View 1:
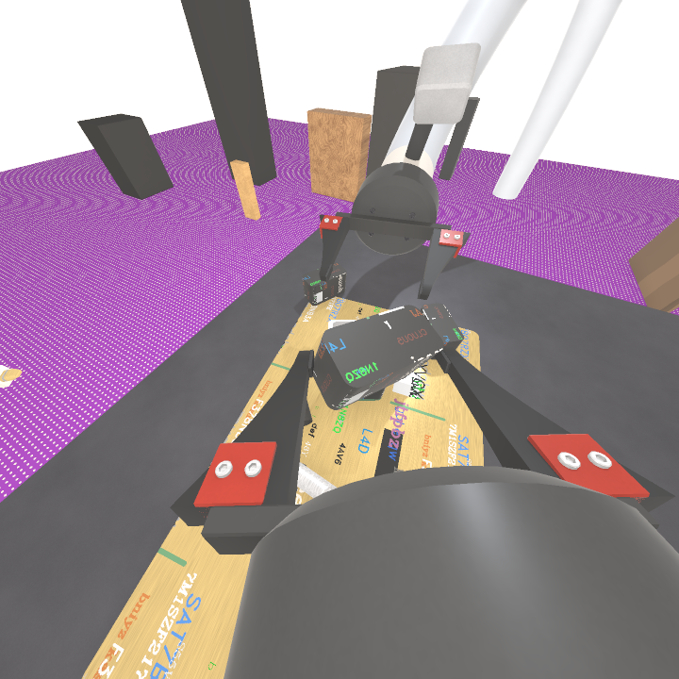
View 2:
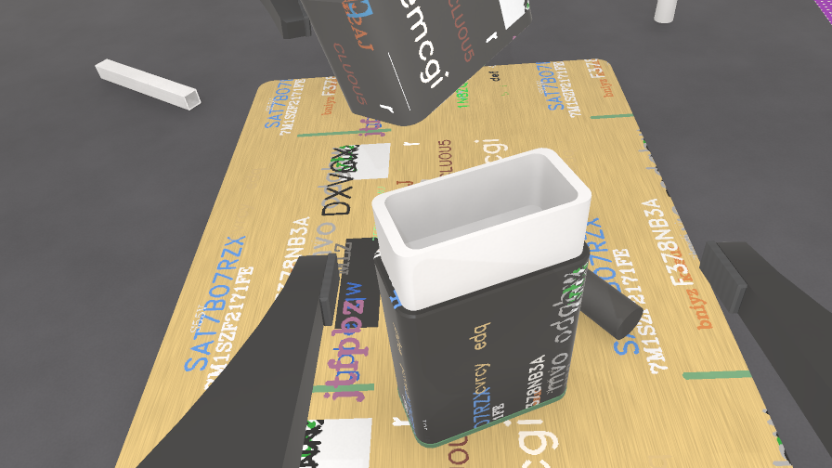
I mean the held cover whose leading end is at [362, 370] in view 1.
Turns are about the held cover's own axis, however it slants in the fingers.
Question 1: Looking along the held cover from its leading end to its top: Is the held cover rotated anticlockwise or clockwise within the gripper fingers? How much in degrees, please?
Clockwise, 26°
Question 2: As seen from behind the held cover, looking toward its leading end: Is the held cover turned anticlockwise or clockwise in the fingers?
Anticlockwise
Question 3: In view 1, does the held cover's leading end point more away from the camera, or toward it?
Away
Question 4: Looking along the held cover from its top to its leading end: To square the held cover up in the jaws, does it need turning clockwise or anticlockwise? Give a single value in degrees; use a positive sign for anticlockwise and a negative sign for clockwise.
-26
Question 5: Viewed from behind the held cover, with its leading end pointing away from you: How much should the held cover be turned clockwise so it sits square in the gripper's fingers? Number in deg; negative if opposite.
26
